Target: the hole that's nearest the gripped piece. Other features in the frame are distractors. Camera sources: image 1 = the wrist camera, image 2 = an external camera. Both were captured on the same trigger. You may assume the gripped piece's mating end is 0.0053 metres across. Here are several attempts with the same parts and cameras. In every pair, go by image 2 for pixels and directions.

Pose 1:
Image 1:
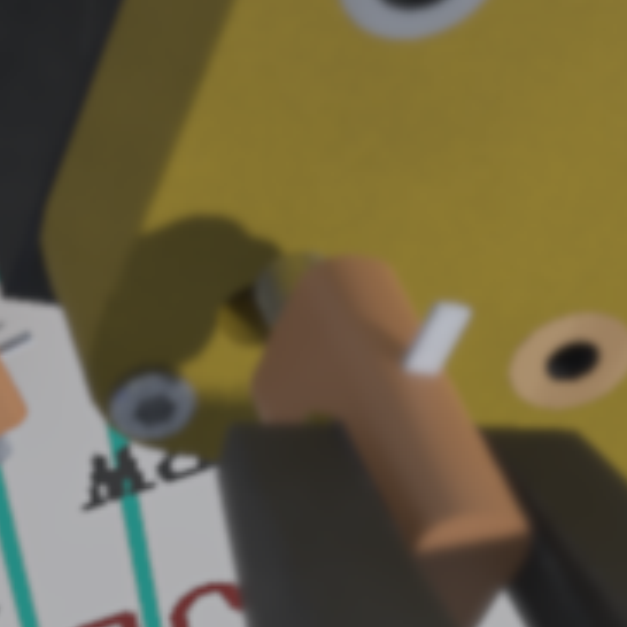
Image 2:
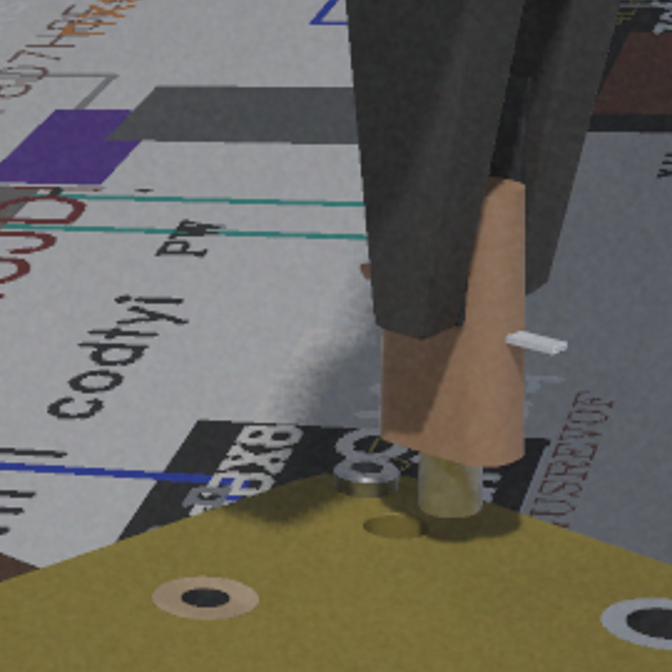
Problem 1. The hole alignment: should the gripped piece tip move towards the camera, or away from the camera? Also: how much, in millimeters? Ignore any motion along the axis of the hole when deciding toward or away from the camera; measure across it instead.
Away, 3.1 mm
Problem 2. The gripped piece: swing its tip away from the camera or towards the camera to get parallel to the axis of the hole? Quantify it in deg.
0°
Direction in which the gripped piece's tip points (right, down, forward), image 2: [0.01, 0.97, 0.24]

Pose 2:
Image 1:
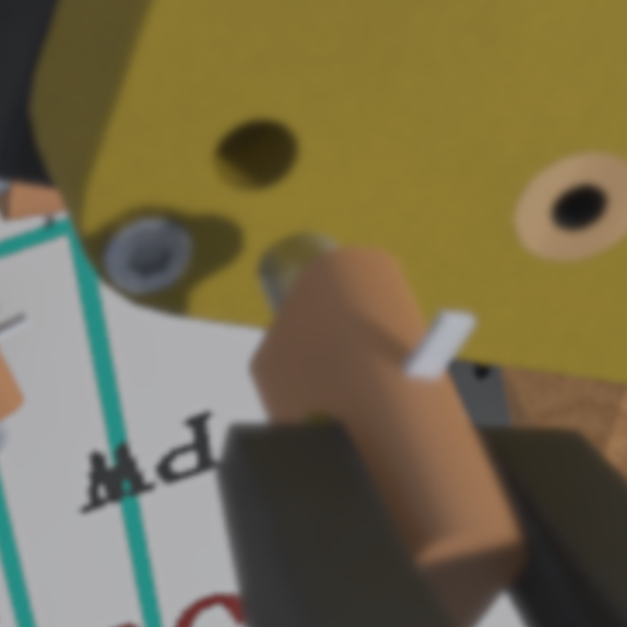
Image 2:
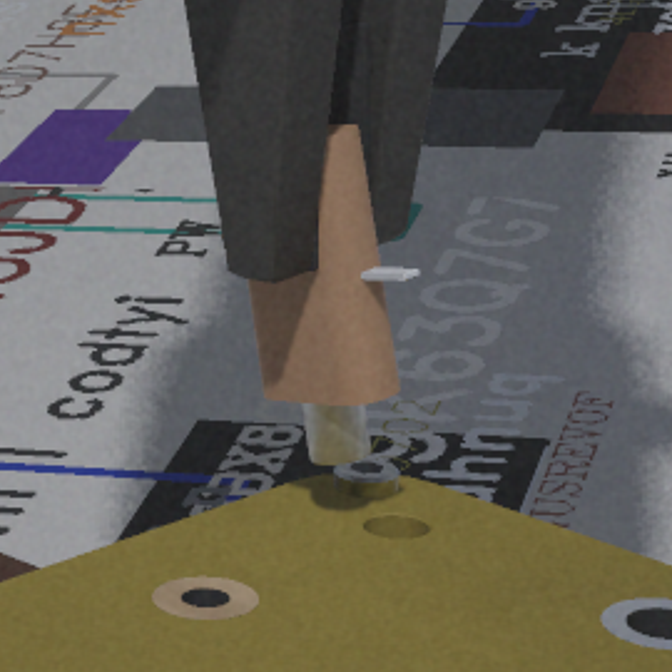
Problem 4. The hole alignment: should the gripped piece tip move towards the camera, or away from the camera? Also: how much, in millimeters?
Towards, 0.7 mm
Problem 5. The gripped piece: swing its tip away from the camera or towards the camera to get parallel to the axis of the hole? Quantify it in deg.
Away, 4°
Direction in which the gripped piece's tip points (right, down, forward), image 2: [0.15, 0.98, 0.15]

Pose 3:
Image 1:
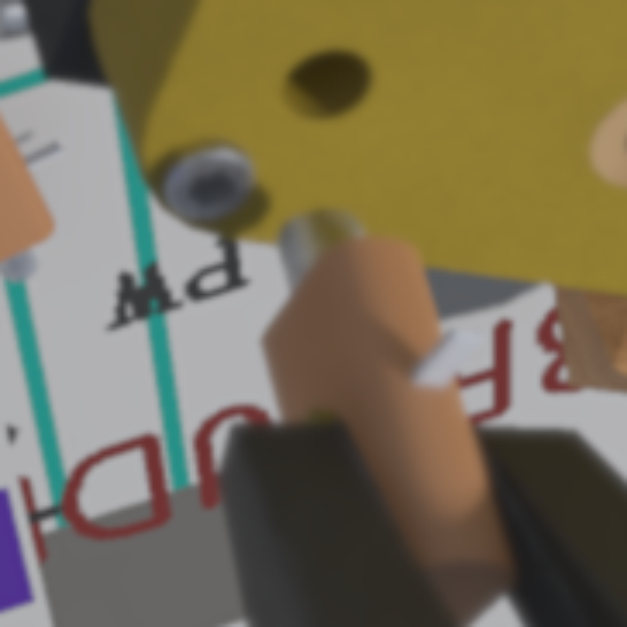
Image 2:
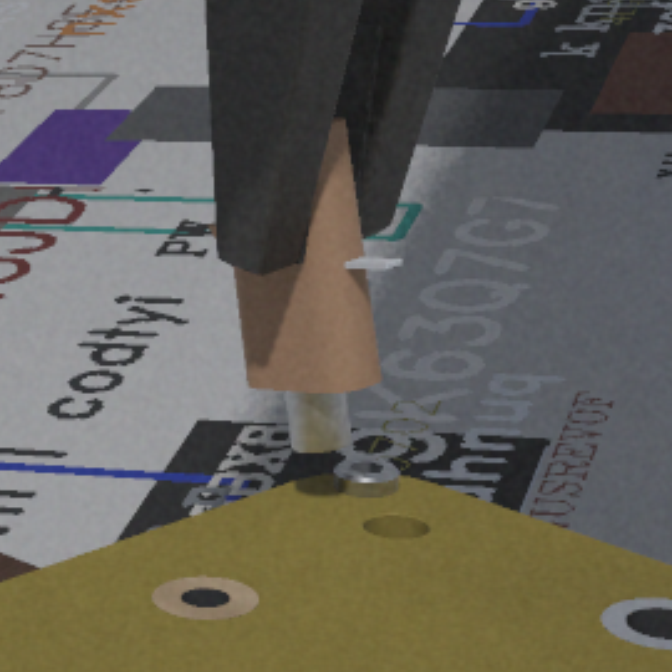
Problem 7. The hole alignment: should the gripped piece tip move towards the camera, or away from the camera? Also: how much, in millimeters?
Towards, 4.2 mm
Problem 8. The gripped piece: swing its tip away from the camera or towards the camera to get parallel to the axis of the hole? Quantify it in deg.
Away, 6°
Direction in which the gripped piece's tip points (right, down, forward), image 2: [0.13, 0.98, 0.12]
